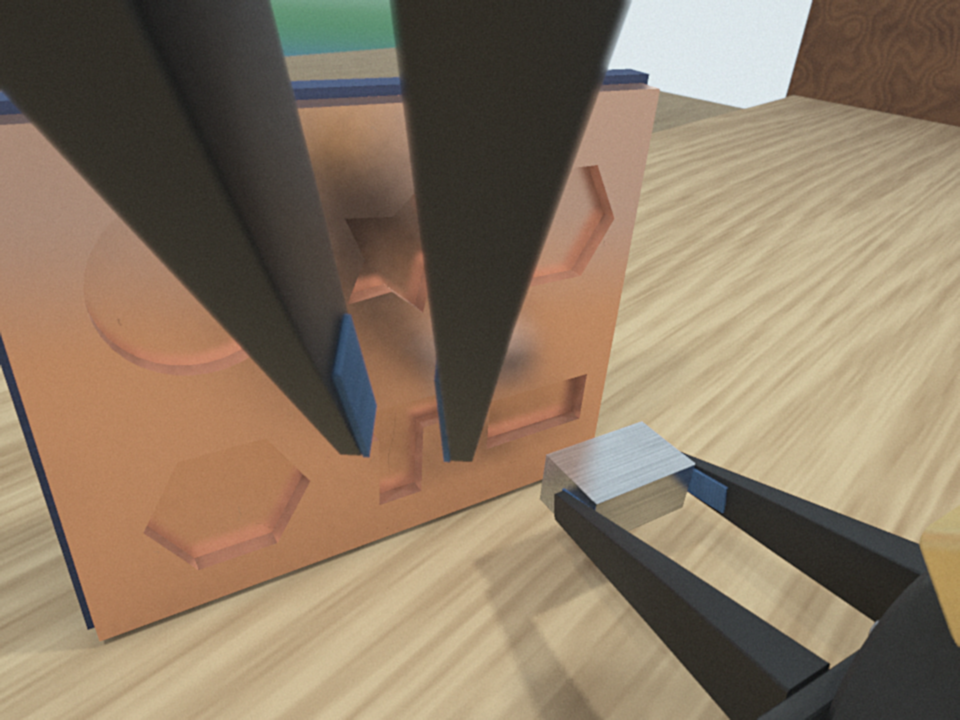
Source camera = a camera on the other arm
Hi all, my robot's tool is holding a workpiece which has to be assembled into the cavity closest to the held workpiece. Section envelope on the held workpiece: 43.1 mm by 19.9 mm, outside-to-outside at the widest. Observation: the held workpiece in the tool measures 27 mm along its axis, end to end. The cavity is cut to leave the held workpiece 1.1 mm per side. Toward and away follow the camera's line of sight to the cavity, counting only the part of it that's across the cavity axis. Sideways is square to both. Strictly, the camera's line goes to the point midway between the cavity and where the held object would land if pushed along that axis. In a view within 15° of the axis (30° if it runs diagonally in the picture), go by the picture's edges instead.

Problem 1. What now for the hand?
It's lined up and straight, so guide it straight in.
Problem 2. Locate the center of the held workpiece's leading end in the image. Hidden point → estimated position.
(591, 459)
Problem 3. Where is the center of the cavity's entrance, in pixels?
(537, 410)
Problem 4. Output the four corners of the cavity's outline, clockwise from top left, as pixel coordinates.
(490, 401), (587, 373), (579, 418), (486, 449)
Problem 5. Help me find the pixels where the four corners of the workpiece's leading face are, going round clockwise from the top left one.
(545, 454), (641, 421), (631, 463), (539, 498)
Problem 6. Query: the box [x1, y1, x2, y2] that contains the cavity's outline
[486, 373, 587, 449]
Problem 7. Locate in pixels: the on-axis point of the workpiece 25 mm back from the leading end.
(638, 502)
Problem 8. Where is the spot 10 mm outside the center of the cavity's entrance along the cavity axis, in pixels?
(552, 424)
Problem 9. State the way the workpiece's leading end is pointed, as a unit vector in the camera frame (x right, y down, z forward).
[-0.52, -0.48, 0.71]
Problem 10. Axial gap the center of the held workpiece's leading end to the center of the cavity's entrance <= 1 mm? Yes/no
No
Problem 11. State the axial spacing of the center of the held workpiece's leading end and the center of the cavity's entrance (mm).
33 mm
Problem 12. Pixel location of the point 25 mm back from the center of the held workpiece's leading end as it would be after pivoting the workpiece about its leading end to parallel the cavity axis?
(638, 502)
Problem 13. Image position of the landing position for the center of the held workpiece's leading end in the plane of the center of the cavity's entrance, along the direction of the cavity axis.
(538, 410)
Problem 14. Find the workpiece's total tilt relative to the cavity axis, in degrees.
0 degrees
